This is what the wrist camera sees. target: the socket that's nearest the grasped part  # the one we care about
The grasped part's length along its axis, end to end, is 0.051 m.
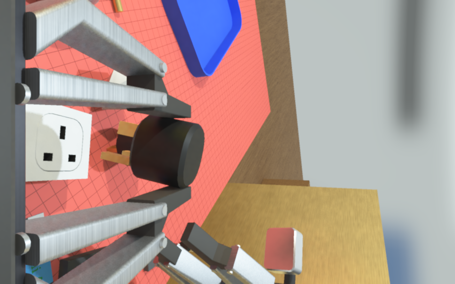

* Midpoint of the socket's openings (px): (61, 143)
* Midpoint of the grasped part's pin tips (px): (117, 139)
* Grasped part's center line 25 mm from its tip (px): (154, 147)
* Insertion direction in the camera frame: [-0.99, -0.01, 0.16]

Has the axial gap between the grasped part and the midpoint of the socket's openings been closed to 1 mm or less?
No
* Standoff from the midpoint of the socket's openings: 46.0 mm
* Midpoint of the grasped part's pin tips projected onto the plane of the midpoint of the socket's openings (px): (51, 138)

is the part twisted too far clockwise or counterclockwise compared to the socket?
counterclockwise

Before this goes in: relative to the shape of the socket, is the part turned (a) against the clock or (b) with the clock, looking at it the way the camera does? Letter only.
a

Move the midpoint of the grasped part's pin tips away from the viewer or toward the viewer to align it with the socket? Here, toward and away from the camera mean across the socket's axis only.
Away

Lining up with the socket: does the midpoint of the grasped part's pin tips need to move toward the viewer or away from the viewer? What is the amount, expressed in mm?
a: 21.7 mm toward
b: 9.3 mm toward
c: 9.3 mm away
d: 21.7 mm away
c

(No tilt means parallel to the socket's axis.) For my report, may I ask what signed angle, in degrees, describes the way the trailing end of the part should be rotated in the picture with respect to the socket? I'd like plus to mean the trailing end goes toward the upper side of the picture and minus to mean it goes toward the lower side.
+11°

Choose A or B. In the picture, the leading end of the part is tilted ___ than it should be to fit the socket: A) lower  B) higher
B
